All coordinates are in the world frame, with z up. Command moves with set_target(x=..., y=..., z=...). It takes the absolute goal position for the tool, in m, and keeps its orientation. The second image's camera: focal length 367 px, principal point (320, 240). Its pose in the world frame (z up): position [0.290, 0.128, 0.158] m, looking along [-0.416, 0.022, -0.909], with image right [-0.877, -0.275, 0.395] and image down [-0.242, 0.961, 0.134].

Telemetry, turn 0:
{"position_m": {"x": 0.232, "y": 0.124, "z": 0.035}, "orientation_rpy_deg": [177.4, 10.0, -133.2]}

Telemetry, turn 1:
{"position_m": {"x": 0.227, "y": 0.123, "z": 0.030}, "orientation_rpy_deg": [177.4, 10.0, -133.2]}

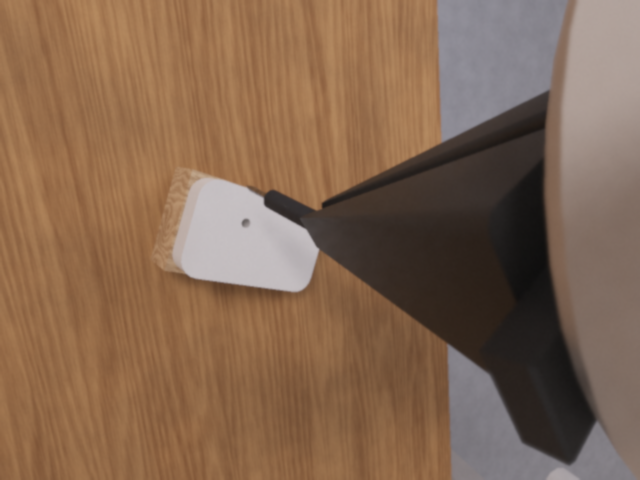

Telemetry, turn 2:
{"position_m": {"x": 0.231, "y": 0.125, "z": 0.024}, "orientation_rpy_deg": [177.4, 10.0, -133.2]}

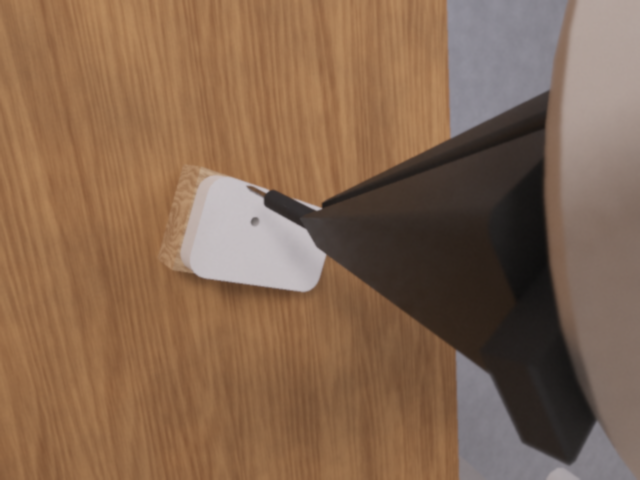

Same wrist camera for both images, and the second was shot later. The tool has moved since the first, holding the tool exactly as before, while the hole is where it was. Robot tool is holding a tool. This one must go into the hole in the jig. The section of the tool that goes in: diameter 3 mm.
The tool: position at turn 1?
{"x": 0.227, "y": 0.123, "z": 0.030}
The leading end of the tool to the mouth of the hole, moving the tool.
set_target(x=0.217, y=0.141, z=0.003)
